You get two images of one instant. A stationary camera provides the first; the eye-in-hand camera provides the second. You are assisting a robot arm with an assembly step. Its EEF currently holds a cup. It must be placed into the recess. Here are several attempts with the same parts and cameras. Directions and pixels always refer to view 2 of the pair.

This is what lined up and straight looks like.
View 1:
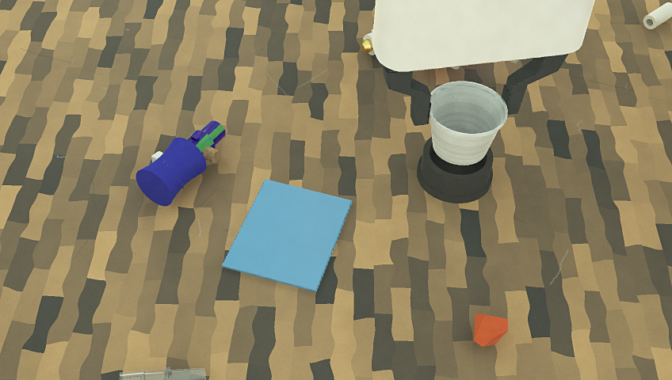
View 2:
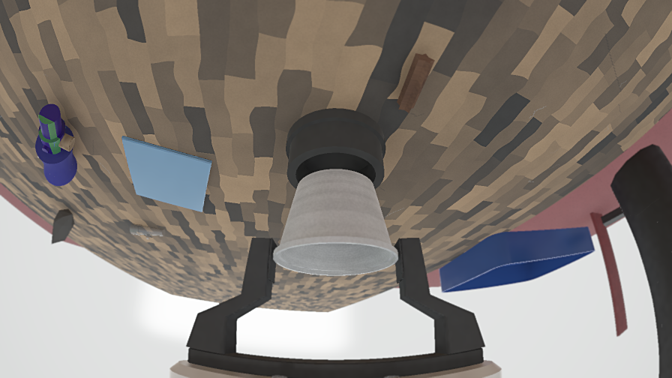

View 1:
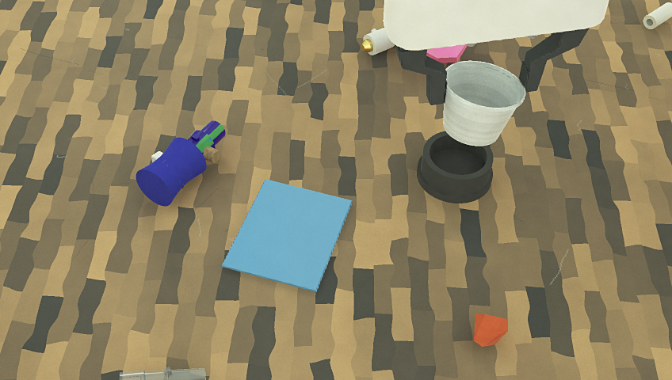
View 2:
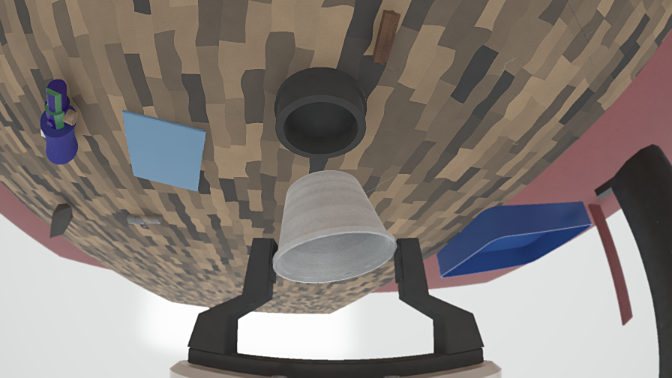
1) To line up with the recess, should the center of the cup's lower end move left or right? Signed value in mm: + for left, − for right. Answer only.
0.9

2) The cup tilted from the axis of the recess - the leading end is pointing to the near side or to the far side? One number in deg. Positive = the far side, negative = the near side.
5.2

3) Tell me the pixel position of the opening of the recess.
(320, 130)

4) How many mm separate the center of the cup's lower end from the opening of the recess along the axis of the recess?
30.5 mm

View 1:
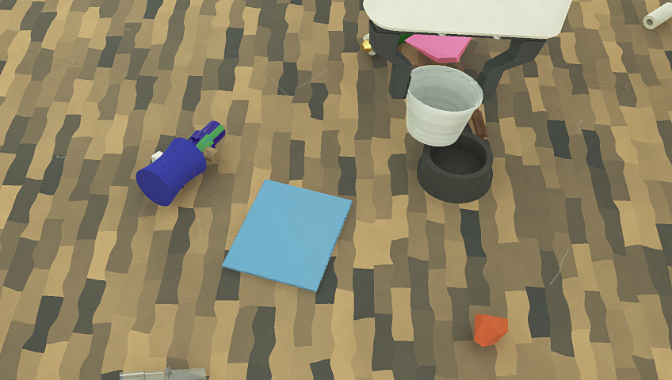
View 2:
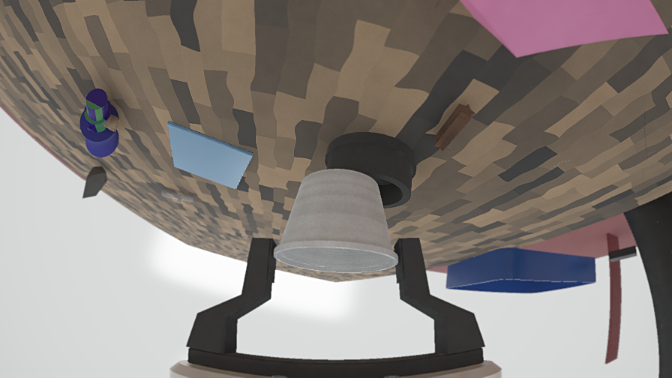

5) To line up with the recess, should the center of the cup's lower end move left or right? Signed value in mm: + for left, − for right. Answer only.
-12.7

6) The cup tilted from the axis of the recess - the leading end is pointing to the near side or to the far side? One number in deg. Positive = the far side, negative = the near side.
3.3

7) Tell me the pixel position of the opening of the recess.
(366, 192)

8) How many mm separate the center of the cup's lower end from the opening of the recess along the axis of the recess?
7.7 mm

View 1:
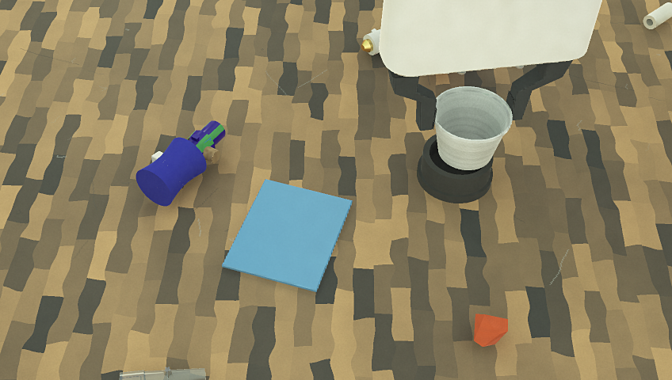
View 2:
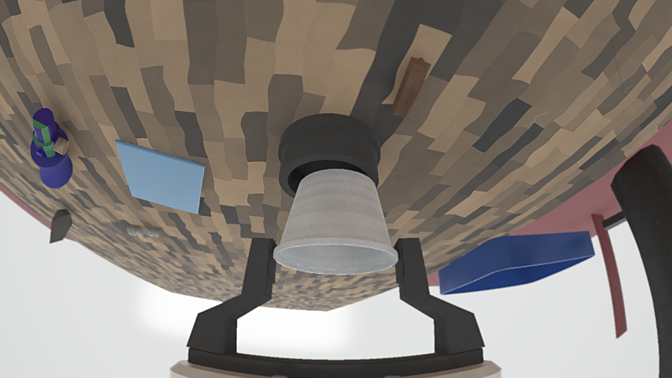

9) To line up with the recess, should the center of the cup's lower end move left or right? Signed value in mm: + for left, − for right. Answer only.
3.9

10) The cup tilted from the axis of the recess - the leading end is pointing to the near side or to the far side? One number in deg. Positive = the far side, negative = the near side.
-0.7

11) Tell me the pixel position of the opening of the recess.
(328, 184)

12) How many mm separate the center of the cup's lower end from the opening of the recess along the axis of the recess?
2.8 mm
